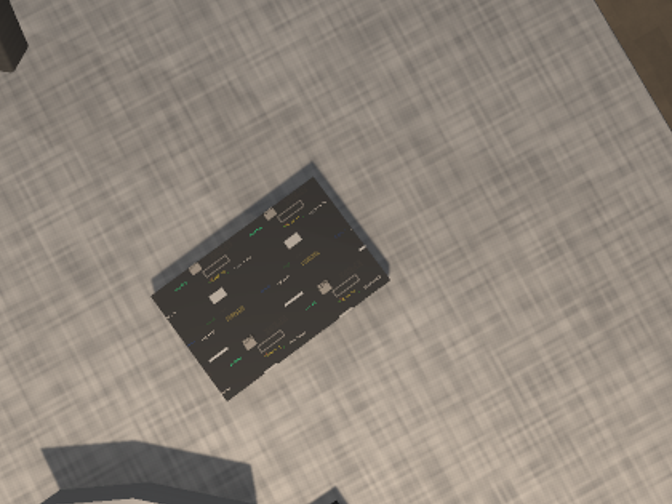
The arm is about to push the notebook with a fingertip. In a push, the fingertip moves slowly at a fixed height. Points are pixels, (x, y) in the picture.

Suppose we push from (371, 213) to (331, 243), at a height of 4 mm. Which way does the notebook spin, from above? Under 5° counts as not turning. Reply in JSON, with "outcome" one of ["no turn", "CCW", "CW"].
{"outcome": "no turn"}
